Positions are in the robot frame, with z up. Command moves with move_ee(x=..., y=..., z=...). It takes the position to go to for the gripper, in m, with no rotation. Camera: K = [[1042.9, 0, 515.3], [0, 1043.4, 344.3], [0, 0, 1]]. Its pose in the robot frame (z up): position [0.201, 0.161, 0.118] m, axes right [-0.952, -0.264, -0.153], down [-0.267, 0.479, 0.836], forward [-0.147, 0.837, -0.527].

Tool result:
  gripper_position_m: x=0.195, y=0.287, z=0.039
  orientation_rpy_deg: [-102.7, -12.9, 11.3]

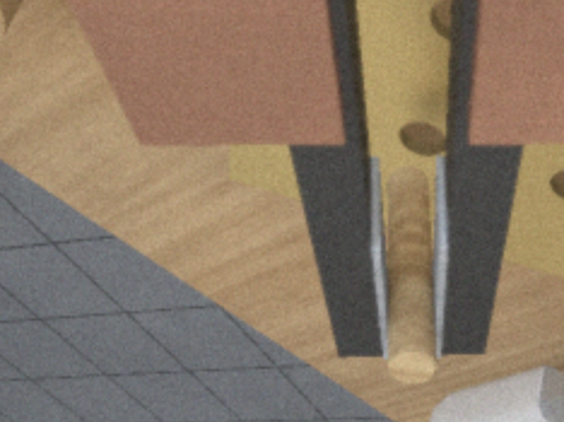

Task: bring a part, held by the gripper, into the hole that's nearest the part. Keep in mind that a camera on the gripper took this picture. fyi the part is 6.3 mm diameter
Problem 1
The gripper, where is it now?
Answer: x=0.195, y=0.287, z=0.039
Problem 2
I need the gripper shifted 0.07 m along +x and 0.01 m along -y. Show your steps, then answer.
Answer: Now at x=0.195, y=0.287, z=0.039
Move by x=0.070, y=-0.010, z=0.000
x: 0.195 + 0.070 = 0.265
y: 0.287 - 0.010 = 0.277
z: 0.039 + 0.000 = 0.039
=> move_ee(x=0.265, y=0.277, z=0.039)
